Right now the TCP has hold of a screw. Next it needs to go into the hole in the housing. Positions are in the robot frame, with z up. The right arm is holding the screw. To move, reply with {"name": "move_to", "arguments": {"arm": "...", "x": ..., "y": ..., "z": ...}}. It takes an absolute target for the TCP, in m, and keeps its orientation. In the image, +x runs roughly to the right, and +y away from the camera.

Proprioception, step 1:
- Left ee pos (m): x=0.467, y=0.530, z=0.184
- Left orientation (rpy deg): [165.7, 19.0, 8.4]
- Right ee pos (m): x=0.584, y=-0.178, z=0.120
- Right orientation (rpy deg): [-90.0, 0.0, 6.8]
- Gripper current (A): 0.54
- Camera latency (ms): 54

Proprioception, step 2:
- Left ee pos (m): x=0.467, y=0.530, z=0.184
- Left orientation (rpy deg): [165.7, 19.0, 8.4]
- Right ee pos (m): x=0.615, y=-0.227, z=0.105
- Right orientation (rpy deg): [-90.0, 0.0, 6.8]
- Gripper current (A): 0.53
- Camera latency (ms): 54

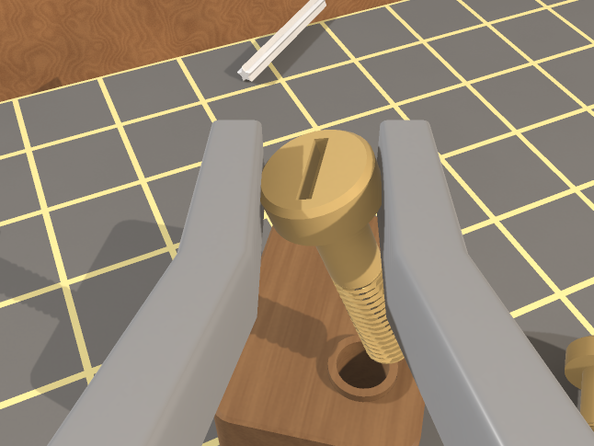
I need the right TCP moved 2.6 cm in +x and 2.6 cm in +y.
{"name": "move_to", "arguments": {"arm": "right", "x": 0.641, "y": -0.201, "z": 0.105}}

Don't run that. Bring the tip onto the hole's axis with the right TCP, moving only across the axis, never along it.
{"name": "move_to", "arguments": {"arm": "right", "x": 0.610, "y": -0.226, "z": 0.105}}
